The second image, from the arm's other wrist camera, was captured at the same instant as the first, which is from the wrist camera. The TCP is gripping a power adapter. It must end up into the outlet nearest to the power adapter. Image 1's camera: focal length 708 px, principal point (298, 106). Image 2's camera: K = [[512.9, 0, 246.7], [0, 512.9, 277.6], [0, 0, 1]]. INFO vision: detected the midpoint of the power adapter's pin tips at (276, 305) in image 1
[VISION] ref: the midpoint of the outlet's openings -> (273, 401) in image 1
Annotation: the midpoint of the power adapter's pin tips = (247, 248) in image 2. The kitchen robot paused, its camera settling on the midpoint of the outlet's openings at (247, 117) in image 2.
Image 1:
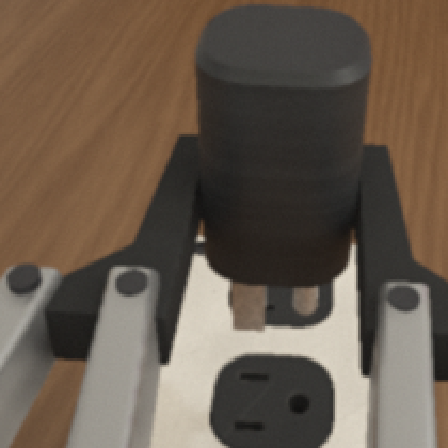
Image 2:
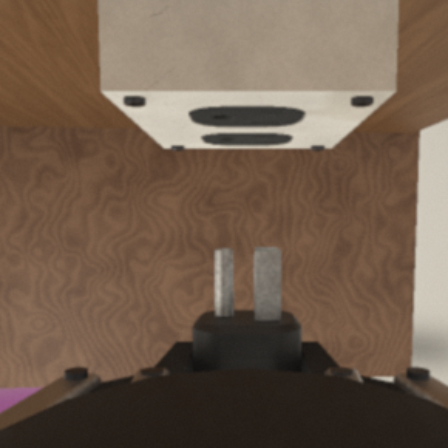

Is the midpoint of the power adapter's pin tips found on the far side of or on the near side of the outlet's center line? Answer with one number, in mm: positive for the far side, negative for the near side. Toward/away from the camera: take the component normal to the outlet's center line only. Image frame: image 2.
0
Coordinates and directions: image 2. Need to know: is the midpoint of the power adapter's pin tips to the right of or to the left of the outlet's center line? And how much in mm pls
0 mm
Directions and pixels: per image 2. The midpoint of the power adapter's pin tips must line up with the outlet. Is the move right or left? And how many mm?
0 mm
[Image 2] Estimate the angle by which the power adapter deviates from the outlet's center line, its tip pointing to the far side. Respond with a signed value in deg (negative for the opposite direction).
0
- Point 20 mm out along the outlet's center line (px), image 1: (275, 344)
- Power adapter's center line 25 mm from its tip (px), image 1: (279, 213)
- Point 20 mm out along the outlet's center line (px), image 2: (247, 199)
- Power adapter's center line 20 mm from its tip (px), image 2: (247, 325)
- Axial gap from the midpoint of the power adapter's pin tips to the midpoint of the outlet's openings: 32 mm
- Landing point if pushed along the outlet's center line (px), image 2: (247, 117)
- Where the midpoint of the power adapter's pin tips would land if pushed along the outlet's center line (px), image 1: (273, 400)
